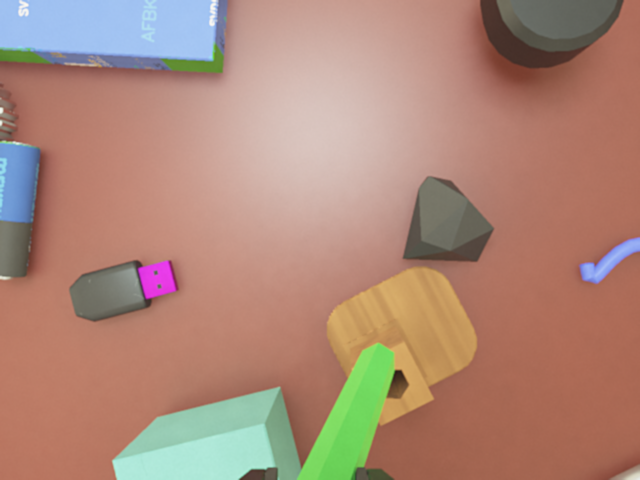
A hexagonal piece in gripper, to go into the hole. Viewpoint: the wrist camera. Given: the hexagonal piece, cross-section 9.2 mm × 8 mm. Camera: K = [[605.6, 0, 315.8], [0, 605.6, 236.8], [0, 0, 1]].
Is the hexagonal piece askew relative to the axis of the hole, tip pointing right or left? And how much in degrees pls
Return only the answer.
11.0° right
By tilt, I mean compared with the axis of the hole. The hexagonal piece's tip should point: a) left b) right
a
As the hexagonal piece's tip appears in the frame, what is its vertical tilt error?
Tip tilted up
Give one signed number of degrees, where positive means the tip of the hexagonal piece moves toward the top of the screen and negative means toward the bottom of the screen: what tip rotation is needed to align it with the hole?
-8.0
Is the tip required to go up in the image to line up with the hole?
no
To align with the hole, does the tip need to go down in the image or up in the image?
down
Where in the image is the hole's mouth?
(392, 383)
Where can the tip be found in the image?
(378, 360)
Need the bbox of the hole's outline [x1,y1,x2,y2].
[376, 368, 408, 399]
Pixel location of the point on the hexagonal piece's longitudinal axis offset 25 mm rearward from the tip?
(362, 400)
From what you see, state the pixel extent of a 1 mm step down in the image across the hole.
3.2
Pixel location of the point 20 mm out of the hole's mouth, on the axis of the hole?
(398, 401)
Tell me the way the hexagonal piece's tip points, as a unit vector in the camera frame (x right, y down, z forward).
[0.24, -0.14, 0.96]
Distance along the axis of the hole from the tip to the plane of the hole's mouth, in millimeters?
Unclear from nearly end-on: about 24 to 44 mm. A look from the side would settle it.
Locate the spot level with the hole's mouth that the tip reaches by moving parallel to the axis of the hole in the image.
(371, 335)
